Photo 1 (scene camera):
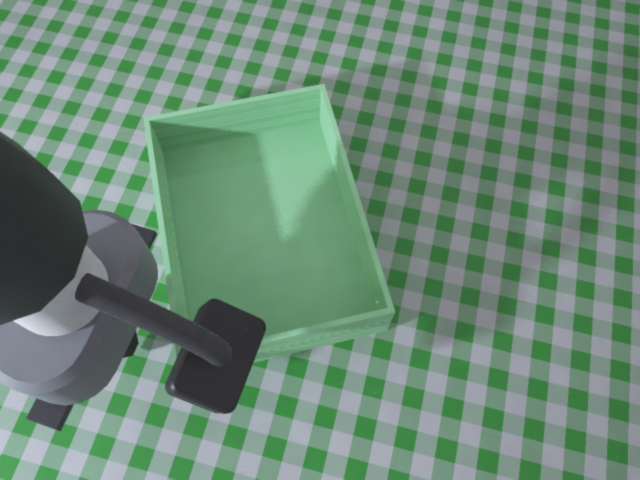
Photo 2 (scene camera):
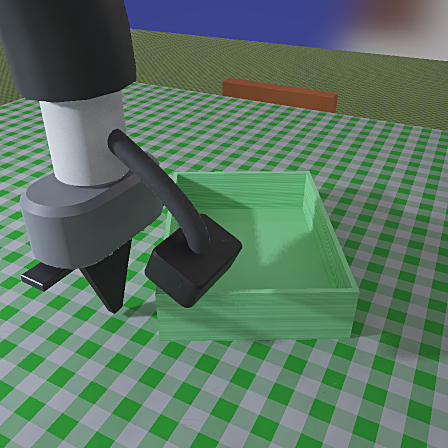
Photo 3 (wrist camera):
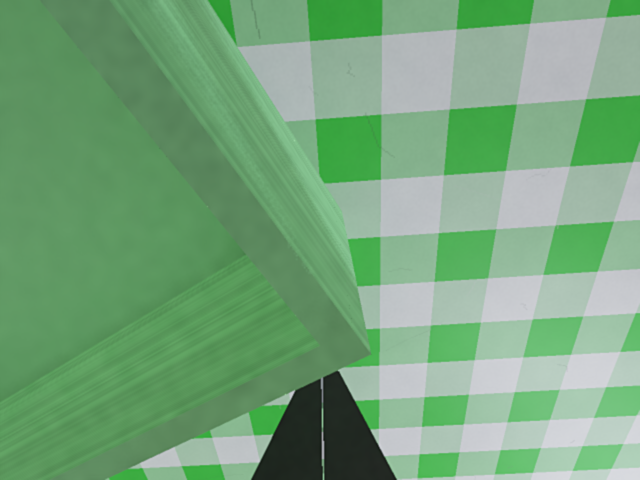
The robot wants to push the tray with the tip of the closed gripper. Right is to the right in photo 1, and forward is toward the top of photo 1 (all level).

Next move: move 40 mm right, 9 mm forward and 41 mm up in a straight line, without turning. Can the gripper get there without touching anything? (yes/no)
no
